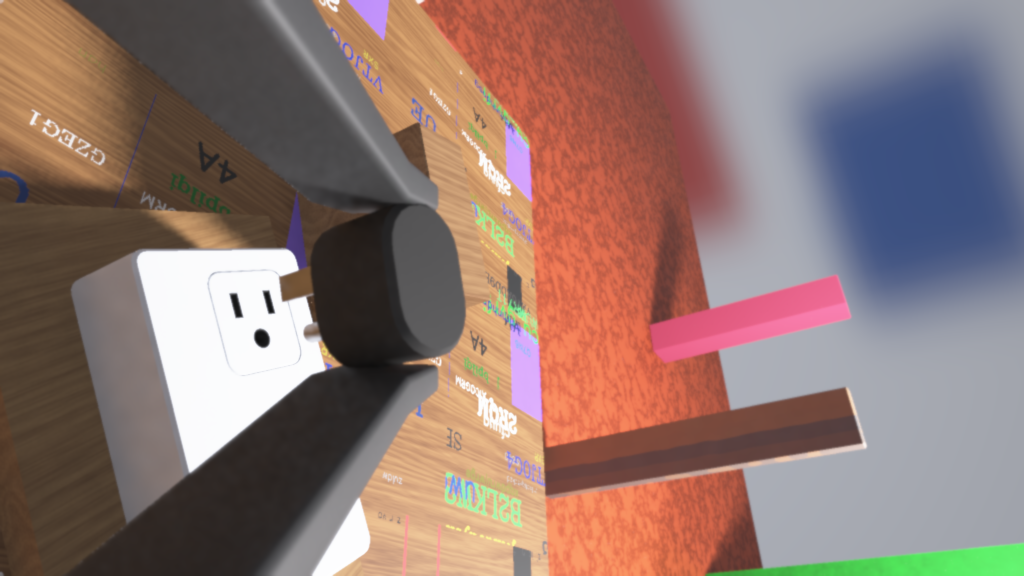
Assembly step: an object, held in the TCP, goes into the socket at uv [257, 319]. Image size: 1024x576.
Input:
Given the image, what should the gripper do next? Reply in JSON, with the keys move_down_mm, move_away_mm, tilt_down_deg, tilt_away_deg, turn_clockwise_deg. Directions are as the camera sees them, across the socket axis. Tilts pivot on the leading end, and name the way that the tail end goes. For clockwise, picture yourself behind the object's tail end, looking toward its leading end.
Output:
{"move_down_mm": -2.2, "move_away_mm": 24.4, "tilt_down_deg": -3, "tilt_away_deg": 10, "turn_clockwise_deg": -5}
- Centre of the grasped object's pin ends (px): [306, 309]
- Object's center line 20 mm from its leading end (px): [361, 295]
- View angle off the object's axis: 38°
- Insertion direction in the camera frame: [-0.86, 0.28, 0.43]
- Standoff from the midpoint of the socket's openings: 41.7 mm
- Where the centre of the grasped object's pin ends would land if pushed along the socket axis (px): [195, 350]
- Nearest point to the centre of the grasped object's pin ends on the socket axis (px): [361, 280]
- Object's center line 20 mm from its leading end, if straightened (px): [369, 287]
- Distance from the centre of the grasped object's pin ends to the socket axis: 24.5 mm
